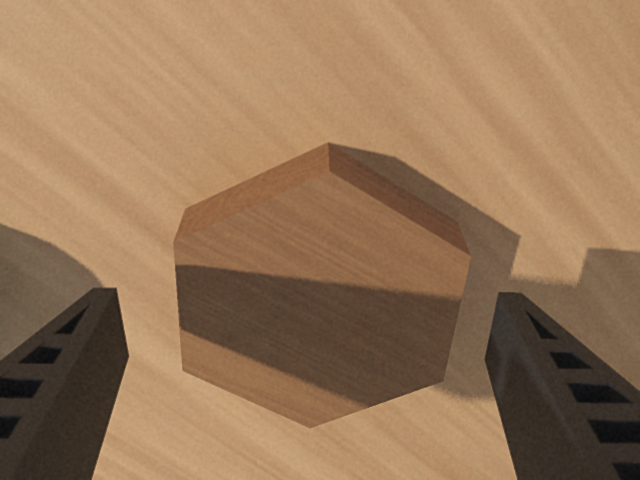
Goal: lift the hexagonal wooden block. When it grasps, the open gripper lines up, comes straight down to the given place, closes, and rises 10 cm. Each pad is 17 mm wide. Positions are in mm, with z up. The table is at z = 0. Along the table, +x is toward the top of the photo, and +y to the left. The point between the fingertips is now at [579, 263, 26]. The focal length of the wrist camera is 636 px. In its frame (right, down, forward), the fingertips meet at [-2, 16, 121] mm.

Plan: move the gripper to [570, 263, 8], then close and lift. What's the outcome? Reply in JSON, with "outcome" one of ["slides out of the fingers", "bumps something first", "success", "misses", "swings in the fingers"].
{"outcome": "success"}

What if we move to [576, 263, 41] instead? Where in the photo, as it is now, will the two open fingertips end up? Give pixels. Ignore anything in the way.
[103, 393] and [509, 397]

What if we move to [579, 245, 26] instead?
[221, 322] and [587, 326]
